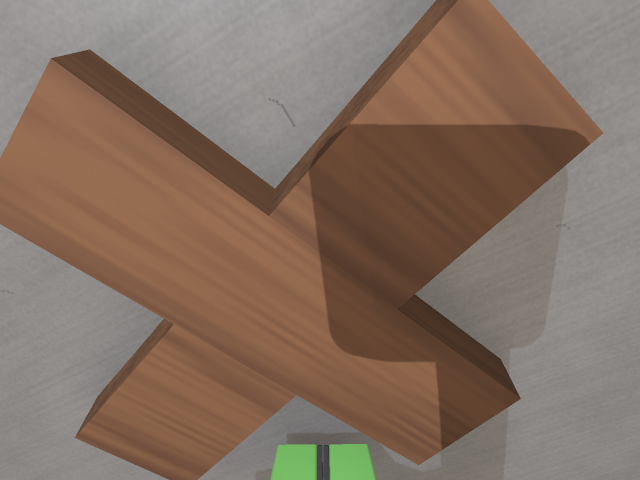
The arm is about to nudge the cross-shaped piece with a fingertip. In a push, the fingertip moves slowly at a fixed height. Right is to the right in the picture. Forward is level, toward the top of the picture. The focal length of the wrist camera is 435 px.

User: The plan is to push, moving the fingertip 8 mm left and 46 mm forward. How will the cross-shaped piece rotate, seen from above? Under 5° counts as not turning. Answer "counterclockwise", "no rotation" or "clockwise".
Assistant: no rotation

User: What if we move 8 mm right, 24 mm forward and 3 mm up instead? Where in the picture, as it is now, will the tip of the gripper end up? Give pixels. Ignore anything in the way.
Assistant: [364, 401]
